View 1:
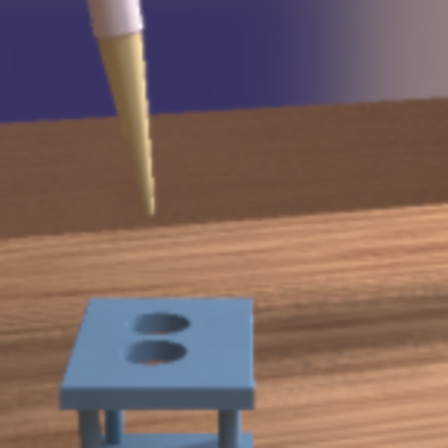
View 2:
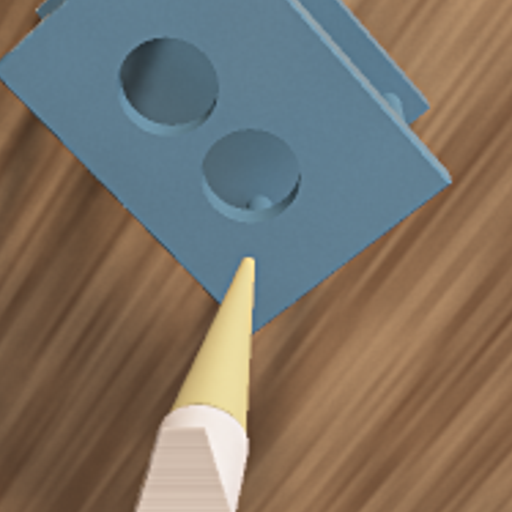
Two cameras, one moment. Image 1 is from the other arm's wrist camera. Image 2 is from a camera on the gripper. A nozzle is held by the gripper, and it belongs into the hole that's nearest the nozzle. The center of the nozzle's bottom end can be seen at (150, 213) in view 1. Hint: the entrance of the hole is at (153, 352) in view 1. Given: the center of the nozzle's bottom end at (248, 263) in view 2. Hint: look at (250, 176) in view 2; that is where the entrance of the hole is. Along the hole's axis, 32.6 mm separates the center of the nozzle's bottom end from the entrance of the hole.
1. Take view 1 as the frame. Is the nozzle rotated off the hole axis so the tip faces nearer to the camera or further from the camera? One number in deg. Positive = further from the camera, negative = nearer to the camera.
0

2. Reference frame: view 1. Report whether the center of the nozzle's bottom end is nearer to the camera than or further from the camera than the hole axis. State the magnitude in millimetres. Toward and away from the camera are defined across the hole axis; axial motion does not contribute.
Nearer, 1 mm

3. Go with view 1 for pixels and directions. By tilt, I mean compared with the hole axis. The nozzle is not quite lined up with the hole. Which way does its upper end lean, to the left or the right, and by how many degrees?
To the left, 8°

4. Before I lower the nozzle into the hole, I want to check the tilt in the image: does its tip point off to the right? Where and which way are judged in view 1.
Yes

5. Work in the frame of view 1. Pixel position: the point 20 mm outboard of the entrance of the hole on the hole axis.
(150, 268)

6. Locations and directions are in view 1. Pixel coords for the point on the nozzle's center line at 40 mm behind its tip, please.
(117, 27)

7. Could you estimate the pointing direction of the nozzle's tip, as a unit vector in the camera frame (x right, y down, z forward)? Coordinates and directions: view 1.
[0.14, 0.90, 0.41]

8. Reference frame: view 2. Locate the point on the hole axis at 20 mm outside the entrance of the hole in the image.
(246, 226)

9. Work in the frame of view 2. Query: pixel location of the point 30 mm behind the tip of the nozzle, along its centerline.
(215, 393)

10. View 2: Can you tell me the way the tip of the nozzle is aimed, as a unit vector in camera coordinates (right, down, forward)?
[0.17, -0.50, 0.85]

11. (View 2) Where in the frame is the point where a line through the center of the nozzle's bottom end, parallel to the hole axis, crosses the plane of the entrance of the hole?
(255, 177)

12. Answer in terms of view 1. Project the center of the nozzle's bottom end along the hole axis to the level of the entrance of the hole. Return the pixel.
(155, 353)
